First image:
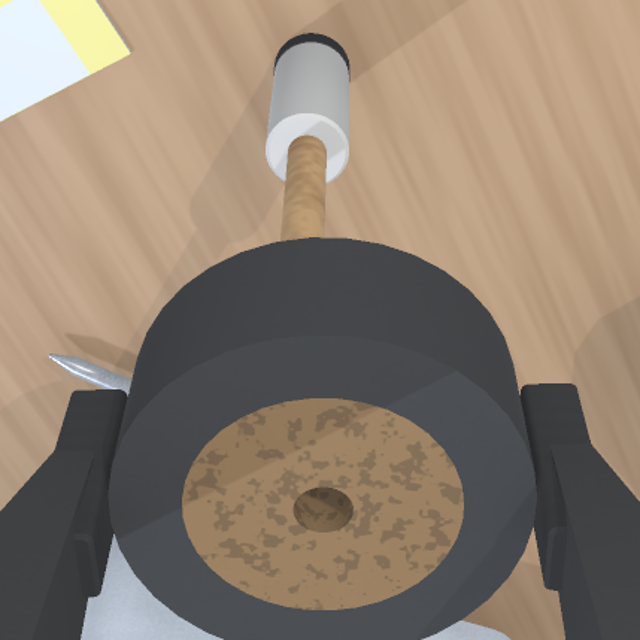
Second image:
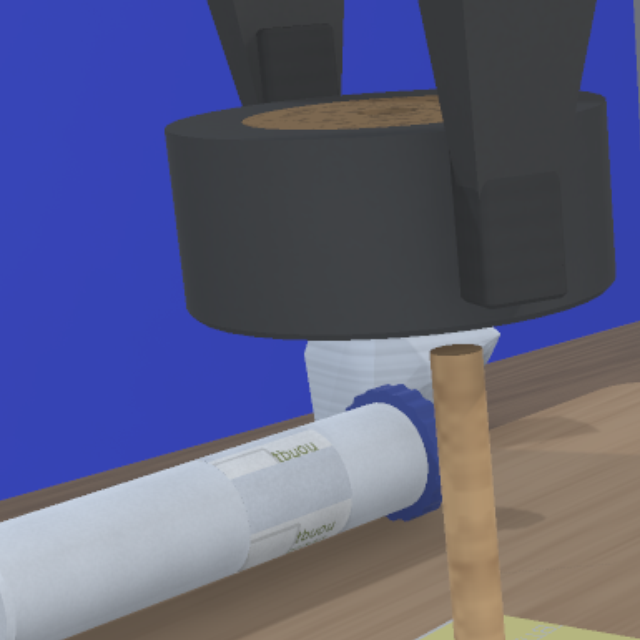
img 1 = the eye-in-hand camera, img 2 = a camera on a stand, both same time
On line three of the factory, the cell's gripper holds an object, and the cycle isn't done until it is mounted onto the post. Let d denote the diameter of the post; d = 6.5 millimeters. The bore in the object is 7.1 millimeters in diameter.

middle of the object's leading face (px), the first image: (325, 397)
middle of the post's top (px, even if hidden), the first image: (298, 312)
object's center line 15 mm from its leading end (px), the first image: (324, 474)
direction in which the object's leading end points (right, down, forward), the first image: [-0.02, -0.50, 0.87]
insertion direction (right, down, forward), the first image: [-0.01, -0.50, 0.87]
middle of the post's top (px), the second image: (455, 349)
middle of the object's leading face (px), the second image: (404, 294)
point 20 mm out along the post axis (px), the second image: (442, 185)
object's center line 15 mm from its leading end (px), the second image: (392, 165)
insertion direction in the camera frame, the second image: [0.05, 0.95, 0.29]
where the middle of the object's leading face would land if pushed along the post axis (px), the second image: (410, 365)
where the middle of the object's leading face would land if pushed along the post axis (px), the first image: (326, 358)
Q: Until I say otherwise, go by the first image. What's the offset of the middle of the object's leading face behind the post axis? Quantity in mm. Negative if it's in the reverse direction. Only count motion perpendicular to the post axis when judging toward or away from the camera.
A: 7.5
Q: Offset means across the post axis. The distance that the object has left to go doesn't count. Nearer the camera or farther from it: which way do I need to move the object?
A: Nearer the camera.
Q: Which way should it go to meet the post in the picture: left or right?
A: Left
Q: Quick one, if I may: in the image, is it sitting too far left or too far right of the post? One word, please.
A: right
